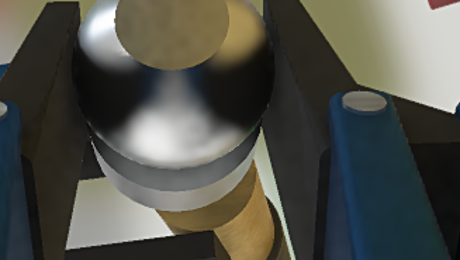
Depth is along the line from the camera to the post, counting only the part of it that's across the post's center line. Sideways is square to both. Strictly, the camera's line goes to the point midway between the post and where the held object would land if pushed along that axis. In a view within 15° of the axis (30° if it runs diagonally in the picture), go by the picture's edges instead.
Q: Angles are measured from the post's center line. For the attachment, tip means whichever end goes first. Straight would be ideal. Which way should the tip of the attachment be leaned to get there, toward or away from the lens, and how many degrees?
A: Toward the lens, 6°
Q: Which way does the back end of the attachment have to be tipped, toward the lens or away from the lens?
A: Away from the lens
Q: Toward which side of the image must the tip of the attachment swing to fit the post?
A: Right
